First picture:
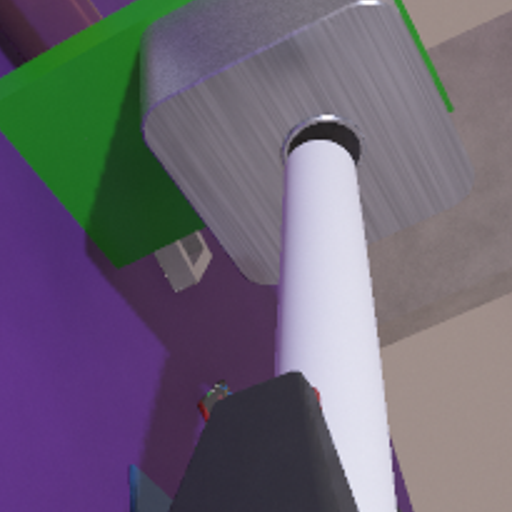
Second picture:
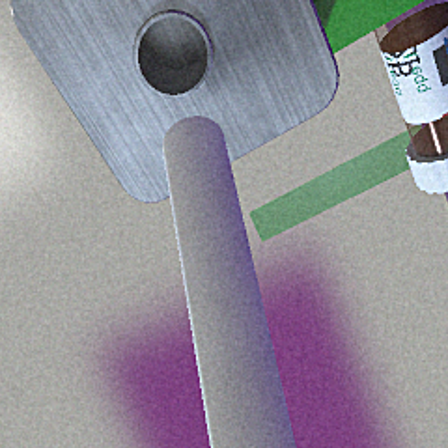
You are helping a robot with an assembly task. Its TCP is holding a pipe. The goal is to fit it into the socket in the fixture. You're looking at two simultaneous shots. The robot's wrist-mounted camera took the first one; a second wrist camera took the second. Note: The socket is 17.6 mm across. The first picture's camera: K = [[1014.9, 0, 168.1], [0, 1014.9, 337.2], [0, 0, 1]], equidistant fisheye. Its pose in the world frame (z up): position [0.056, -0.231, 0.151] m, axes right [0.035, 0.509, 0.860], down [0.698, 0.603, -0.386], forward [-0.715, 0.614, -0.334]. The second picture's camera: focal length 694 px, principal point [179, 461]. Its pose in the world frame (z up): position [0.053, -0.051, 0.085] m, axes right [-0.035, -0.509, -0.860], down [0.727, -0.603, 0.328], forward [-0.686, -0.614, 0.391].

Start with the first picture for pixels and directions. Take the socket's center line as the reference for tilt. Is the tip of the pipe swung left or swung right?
It's swung right.
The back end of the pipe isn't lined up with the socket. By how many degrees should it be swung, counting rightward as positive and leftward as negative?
+4°
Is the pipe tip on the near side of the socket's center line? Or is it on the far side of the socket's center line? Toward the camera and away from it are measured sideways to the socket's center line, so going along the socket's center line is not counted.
Near side
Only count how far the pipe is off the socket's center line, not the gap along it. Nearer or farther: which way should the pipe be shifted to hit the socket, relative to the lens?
Farther
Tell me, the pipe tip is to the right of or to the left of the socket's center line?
Left
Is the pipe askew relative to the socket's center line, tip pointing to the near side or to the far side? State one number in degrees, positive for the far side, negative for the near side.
+16
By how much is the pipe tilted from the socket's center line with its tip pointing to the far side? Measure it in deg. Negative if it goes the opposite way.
+16
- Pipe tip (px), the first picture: [319, 173]
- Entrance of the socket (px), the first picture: [324, 153]
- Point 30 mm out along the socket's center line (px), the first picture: [345, 232]
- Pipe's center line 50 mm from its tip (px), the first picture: [324, 282]
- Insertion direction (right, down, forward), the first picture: [-0.04, -0.70, 0.72]
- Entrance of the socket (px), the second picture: [172, 57]
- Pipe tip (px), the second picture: [193, 145]
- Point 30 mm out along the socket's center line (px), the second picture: [167, 102]
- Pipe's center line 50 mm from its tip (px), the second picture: [224, 304]
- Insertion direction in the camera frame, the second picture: [0.04, -0.73, 0.69]
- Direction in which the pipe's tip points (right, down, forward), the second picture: [-0.12, -0.87, 0.48]
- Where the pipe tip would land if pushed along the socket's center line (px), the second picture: [195, 106]
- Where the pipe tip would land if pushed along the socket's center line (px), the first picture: [303, 111]
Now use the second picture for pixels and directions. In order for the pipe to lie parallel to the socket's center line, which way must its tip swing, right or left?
Right
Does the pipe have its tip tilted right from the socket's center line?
No
